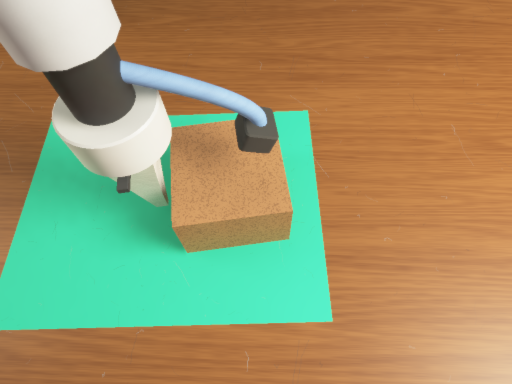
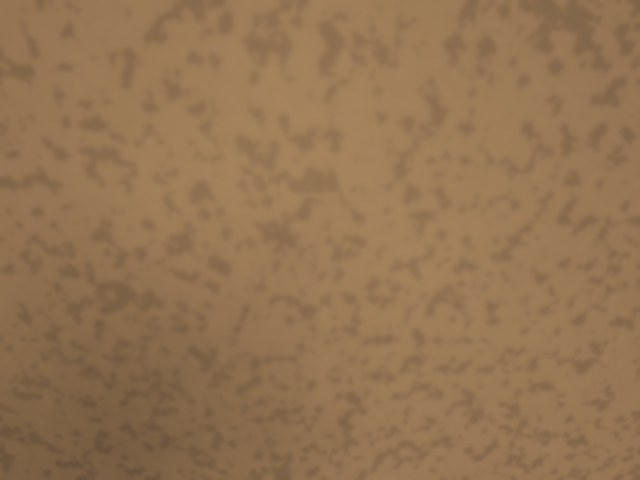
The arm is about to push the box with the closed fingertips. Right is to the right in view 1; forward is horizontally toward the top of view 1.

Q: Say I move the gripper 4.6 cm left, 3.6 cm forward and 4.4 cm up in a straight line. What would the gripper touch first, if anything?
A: Nothing
